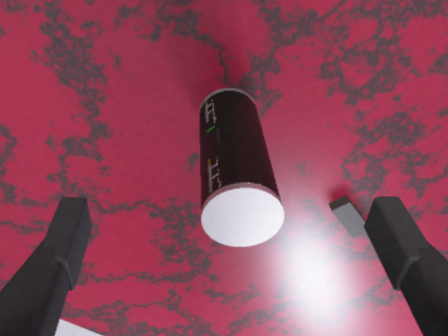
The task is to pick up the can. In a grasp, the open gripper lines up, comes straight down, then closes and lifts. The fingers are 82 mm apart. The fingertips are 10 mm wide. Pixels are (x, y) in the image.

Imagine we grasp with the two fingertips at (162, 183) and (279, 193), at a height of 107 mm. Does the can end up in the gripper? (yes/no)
yes
